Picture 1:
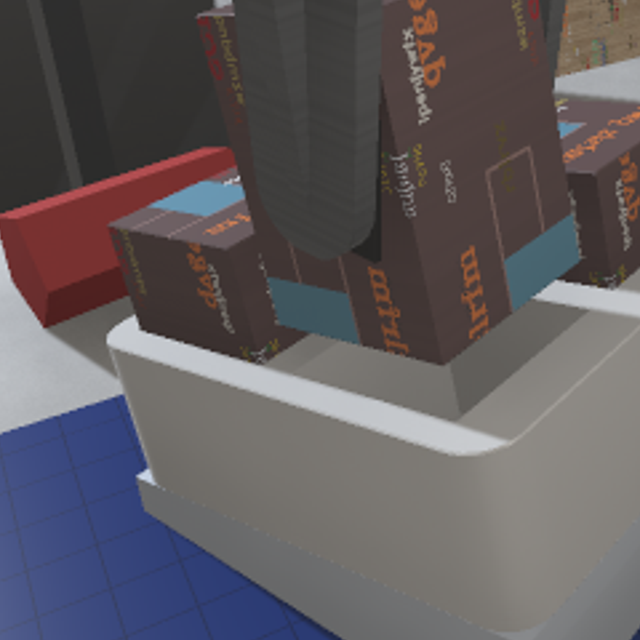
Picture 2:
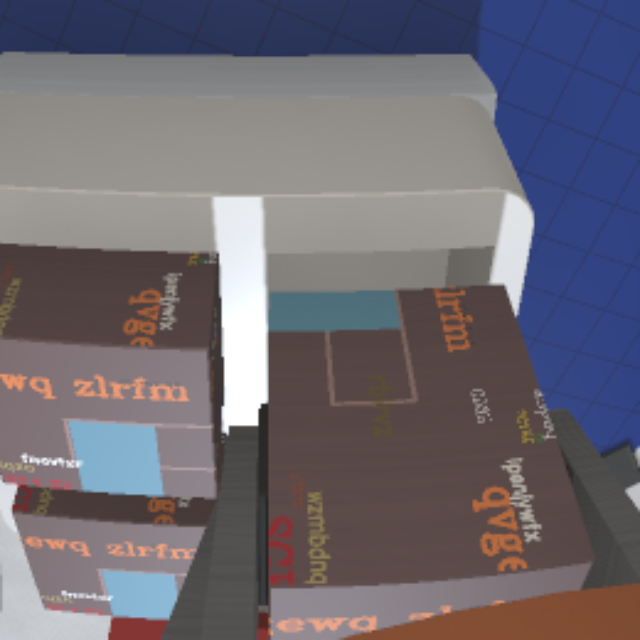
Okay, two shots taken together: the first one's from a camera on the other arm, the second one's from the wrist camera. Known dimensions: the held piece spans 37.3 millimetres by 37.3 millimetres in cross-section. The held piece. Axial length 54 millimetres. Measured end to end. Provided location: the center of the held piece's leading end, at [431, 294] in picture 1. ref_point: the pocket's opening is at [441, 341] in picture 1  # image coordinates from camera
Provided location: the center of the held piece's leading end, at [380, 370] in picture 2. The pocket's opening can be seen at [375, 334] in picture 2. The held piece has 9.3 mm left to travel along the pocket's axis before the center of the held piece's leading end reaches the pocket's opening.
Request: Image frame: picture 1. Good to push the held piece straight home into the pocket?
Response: Yes. It's lined up and straight, so slide it straight in.
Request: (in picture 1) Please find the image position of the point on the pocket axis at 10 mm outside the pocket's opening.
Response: [431, 290]
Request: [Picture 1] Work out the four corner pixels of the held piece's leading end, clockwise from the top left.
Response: [279, 326], [422, 237], [580, 262], [443, 367]
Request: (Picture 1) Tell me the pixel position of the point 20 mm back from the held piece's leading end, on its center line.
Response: [408, 187]
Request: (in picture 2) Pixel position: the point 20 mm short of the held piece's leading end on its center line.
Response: [393, 458]
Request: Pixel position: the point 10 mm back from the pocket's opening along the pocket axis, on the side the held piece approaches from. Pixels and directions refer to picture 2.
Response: [381, 373]
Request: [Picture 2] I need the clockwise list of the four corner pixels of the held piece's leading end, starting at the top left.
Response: [268, 290], [504, 282], [475, 433], [269, 442]
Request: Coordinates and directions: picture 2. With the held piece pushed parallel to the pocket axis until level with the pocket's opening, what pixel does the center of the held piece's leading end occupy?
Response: [375, 334]
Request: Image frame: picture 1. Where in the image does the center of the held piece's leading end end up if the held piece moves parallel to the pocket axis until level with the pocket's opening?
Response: [441, 341]
